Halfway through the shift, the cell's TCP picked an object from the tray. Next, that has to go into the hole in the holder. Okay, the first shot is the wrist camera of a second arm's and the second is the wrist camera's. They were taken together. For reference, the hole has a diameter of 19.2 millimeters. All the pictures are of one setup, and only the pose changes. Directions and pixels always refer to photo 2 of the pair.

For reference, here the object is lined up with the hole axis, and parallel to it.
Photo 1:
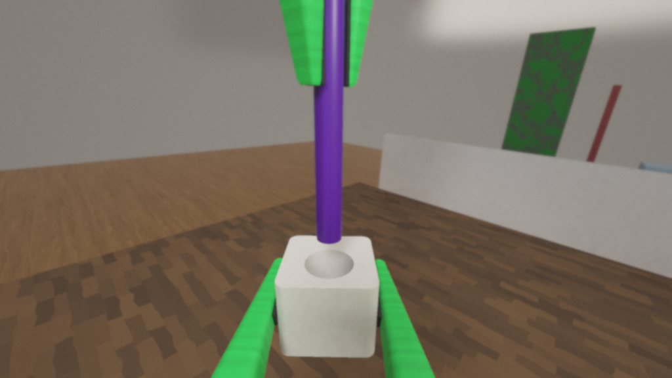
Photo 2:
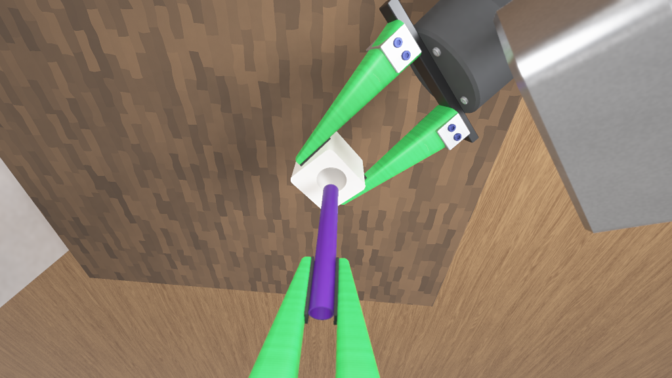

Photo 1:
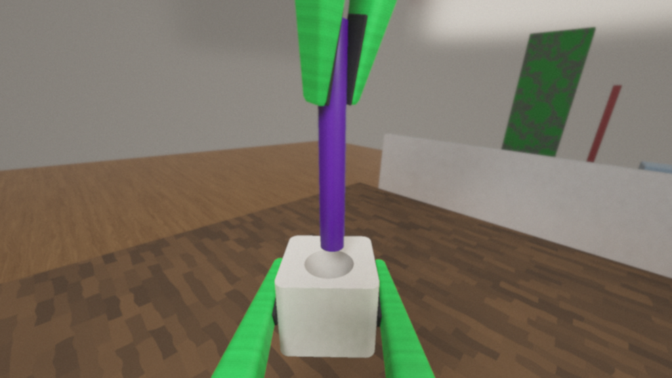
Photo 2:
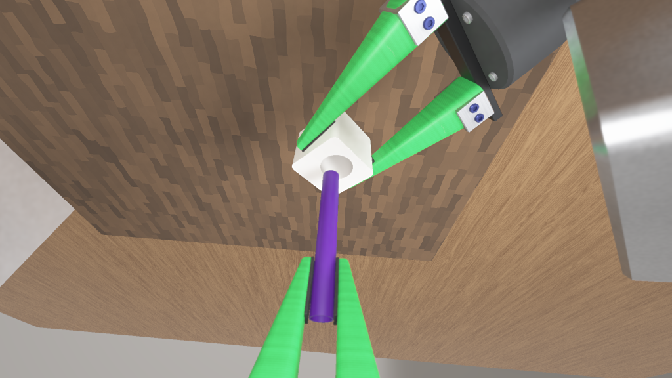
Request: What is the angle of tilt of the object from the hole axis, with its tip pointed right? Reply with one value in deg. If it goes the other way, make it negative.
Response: 0.0
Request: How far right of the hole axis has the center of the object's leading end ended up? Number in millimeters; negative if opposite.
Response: -2.9
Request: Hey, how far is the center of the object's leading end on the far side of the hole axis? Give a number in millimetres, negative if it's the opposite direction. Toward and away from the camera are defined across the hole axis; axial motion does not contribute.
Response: 1.3
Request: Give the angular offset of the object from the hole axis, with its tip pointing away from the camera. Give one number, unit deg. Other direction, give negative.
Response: 0.0
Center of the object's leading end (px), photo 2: x=331, y=175
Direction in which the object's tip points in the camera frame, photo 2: [0.04, -0.74, 0.67]

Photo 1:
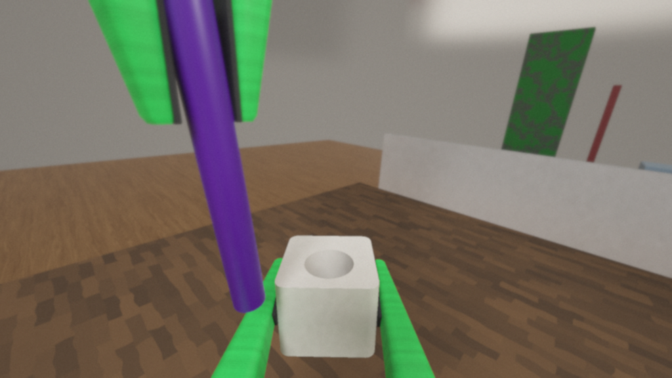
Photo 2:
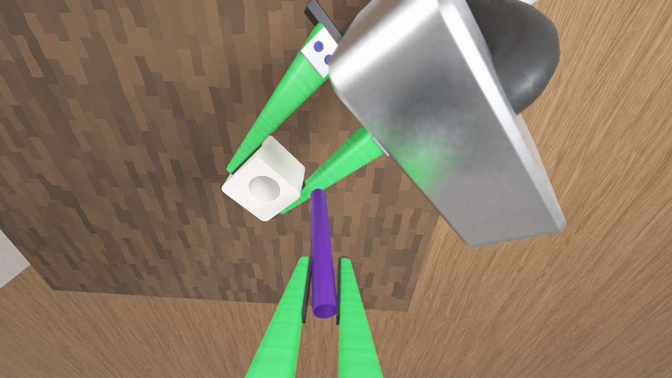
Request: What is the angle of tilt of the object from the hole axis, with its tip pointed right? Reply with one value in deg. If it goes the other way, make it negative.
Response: -4.5
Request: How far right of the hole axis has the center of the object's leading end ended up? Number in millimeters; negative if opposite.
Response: 32.1
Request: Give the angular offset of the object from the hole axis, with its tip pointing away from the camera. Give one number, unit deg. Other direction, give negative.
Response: 4.2
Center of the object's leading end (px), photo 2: x=318, y=194
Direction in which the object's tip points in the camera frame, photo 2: [-0.09, -0.53, 0.84]

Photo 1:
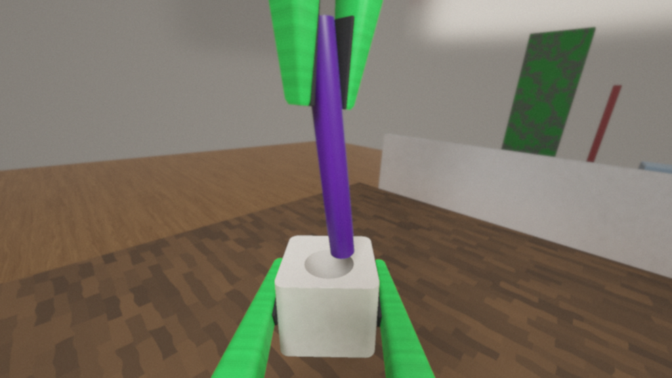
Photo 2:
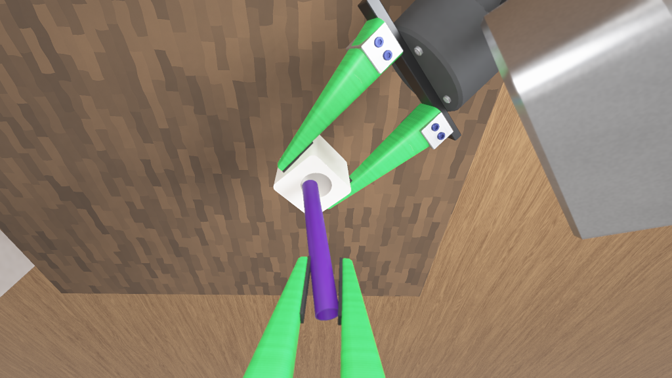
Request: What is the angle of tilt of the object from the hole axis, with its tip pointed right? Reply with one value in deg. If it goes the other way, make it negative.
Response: -6.6
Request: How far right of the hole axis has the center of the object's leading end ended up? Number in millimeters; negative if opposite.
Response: -3.9
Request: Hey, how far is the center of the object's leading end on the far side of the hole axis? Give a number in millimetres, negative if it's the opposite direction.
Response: -3.3
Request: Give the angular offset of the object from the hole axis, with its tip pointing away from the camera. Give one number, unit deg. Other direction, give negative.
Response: -1.9
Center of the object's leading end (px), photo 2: x=309, y=186
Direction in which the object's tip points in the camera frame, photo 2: [-0.16, -0.63, 0.76]
